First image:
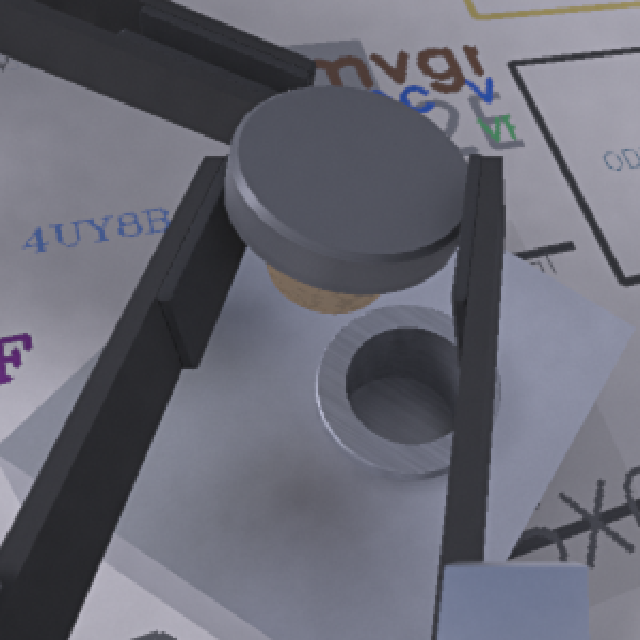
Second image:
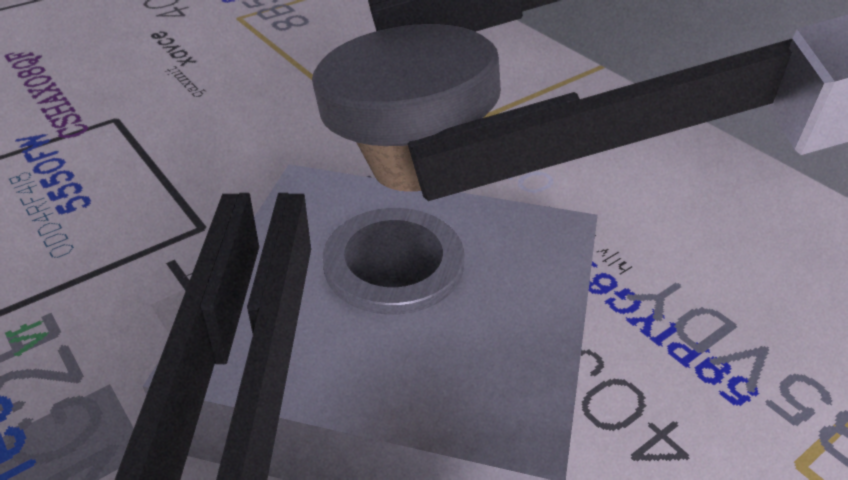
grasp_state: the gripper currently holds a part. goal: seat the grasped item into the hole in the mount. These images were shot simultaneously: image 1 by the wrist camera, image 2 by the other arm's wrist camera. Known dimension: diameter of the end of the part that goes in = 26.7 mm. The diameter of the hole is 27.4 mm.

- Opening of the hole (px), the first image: [411, 383]
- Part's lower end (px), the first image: [328, 265]
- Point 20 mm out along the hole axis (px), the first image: [425, 336]
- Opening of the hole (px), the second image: [393, 252]
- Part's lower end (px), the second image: [419, 165]
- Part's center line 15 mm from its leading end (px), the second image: [410, 103]
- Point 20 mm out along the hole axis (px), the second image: [392, 195]
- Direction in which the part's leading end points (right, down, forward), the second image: [0.12, 0.79, 0.61]
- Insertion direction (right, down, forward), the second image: [-0.01, 0.74, 0.67]
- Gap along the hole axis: 44 mm
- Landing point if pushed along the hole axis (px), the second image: [418, 301]
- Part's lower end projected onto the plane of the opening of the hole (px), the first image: [313, 382]

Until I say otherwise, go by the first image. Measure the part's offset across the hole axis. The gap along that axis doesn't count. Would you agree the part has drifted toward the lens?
Yes

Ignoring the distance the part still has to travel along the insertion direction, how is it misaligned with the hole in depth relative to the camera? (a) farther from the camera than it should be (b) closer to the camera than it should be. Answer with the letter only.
b

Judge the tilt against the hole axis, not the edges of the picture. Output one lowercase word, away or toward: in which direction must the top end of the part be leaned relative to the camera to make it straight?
toward

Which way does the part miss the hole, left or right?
left

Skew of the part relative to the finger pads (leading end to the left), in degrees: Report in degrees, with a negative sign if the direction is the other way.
21

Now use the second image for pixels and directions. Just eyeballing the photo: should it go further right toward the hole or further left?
It should go further left.

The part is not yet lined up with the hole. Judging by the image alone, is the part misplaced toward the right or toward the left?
Toward the right

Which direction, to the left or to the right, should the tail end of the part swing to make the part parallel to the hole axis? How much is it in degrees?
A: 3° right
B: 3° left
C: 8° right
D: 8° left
C

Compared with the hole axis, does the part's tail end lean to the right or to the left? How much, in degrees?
8° left
